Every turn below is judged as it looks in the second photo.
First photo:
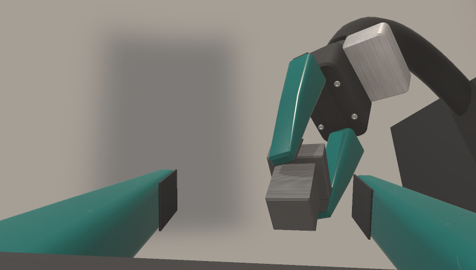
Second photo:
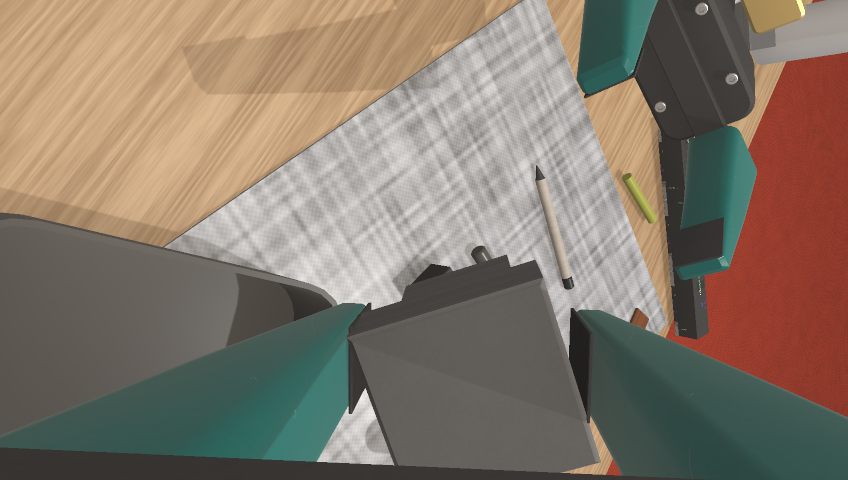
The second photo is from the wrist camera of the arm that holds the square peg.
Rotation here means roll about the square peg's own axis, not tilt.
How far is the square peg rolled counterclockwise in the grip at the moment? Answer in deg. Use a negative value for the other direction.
19

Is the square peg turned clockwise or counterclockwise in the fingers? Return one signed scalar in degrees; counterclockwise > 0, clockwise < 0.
19
